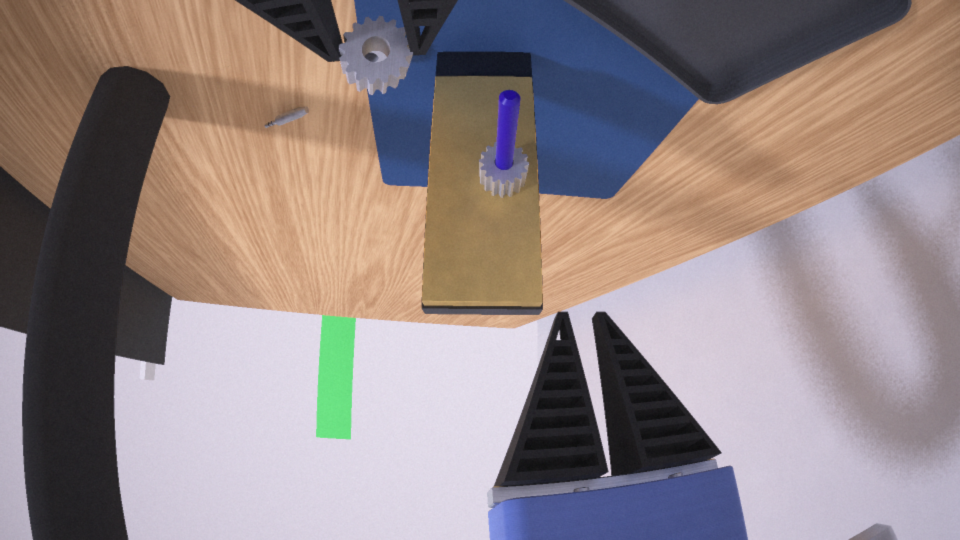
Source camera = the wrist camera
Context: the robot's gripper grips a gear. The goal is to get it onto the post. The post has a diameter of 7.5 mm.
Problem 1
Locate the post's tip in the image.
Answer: [509, 95]

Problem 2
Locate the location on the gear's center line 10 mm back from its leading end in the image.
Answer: [375, 53]

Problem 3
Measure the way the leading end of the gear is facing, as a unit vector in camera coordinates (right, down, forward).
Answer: [-0.24, -0.16, 0.96]

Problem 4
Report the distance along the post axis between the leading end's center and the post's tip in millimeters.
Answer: 17.5 mm

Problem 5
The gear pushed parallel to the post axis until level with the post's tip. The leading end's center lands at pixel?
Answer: [385, 95]

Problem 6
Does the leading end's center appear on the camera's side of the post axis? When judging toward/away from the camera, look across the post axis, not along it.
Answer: no

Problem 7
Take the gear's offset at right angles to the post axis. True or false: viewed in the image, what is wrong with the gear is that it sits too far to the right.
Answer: False

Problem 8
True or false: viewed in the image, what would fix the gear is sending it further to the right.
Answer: True

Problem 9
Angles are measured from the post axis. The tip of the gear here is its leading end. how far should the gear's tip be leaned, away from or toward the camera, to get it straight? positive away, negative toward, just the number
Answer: -27°

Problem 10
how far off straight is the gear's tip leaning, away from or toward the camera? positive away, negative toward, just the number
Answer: +27°
